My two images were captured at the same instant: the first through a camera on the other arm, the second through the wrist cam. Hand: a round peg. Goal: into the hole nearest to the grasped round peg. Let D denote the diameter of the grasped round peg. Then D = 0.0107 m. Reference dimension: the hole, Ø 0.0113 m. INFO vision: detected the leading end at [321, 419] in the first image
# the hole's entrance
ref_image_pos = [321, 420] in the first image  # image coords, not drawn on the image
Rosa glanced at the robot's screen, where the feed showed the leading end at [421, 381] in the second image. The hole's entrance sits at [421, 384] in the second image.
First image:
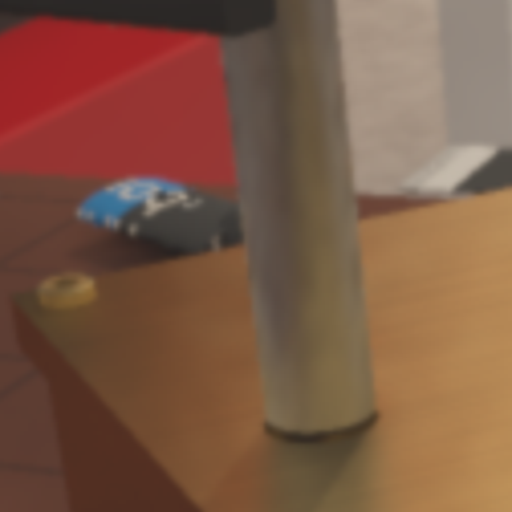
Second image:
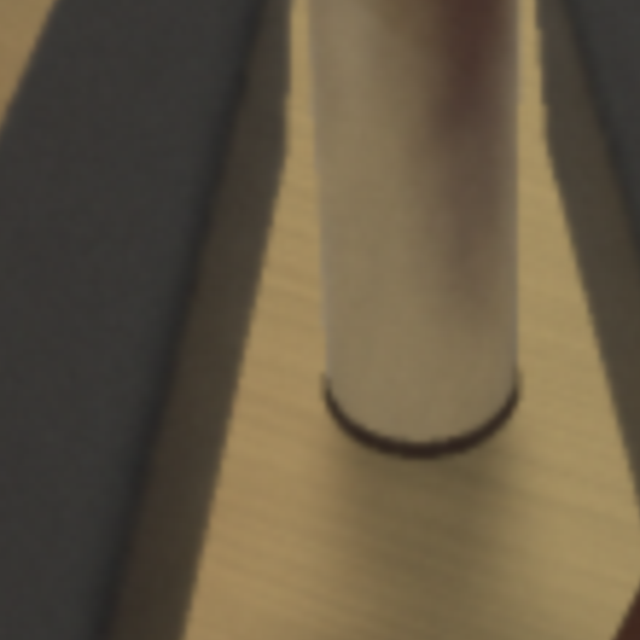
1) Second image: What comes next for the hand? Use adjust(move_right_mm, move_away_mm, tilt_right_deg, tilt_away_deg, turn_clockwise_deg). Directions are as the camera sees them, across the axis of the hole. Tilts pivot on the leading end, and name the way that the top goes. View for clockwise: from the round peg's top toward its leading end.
adjust(0.0, -0.1, 0, 0, 0)
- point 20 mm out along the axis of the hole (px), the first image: [298, 220]
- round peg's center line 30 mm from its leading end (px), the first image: [287, 112]
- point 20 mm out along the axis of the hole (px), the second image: [416, 137]
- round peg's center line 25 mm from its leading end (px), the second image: [414, 63]
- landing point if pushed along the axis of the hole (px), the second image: [421, 382]
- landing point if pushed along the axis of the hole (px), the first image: [322, 420]
